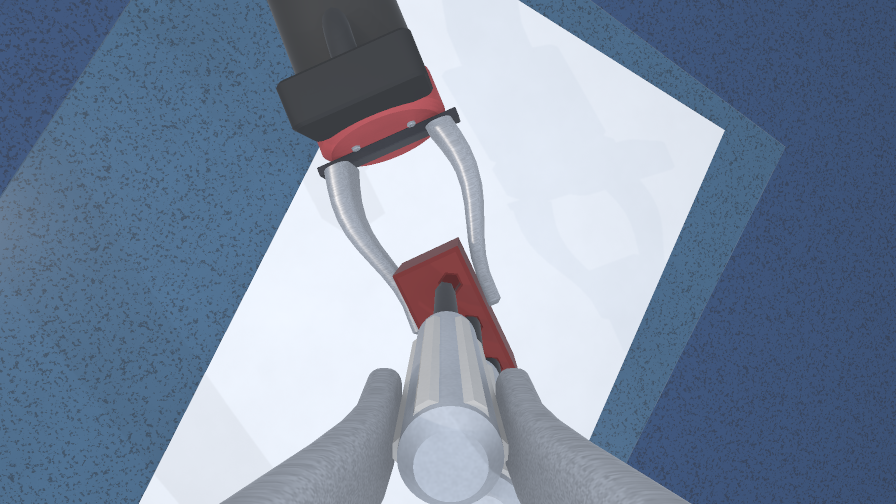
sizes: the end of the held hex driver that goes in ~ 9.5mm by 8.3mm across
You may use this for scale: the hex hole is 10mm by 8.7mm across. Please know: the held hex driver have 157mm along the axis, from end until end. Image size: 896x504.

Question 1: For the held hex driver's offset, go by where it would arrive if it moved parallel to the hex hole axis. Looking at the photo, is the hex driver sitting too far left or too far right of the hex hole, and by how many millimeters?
Too far left, 2 mm

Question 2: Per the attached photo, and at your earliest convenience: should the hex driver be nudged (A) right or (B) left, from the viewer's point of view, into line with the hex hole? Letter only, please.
A

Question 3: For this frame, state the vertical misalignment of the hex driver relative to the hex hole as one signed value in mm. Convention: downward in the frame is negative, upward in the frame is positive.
-2 mm

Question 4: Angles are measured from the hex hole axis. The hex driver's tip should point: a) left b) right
b

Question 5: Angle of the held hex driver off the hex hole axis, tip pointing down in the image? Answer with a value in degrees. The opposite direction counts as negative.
+1

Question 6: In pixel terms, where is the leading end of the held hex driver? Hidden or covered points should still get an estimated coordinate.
(445, 290)

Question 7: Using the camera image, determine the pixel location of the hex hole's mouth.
(450, 283)

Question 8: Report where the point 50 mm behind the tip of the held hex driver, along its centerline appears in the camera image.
(445, 315)

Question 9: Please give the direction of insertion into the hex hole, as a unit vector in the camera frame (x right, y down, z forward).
[0.03, -0.13, 0.99]

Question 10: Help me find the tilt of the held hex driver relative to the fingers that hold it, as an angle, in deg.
0°

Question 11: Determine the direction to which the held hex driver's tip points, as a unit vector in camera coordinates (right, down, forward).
[-0.01, -0.11, 0.99]

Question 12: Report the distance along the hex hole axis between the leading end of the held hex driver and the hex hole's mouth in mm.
Can't tell exactly when looking along the axis: roughly 0 to 15 mm. A side view would settle it.

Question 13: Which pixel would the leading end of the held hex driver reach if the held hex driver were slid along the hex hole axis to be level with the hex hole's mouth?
(445, 288)
